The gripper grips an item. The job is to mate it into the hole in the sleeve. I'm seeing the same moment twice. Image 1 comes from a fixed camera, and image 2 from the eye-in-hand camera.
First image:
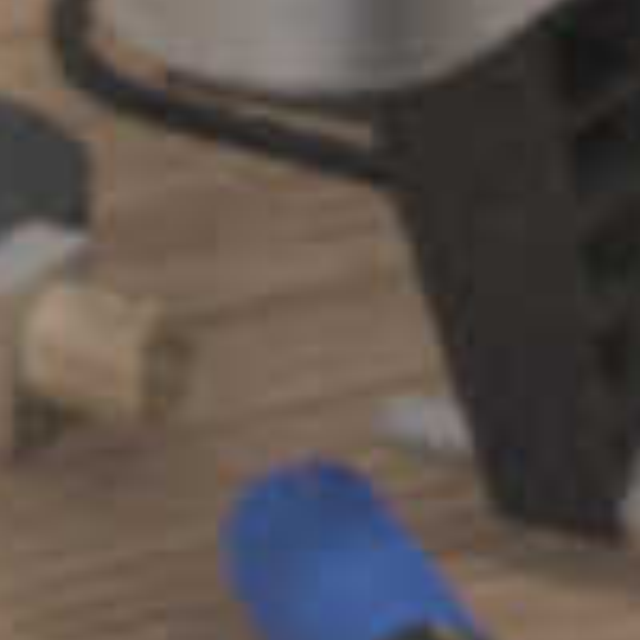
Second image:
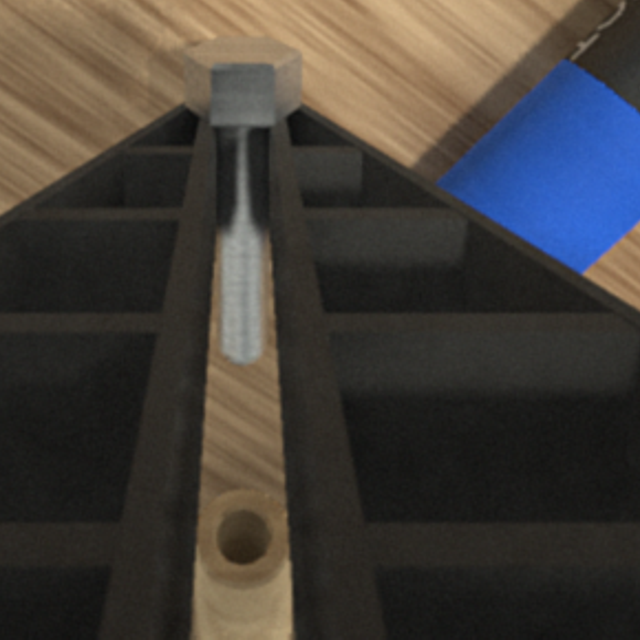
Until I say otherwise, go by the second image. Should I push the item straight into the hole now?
Yes. It's lined up and straight, so guide it straight in.
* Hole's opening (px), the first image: (166, 367)
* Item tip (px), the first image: (375, 419)
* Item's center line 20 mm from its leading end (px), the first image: (538, 460)
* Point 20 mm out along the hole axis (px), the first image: (324, 405)
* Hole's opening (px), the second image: (243, 533)
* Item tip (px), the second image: (242, 358)
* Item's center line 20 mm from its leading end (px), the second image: (242, 211)
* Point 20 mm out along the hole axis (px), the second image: (243, 402)
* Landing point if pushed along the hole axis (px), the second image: (242, 532)
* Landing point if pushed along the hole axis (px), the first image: (166, 368)
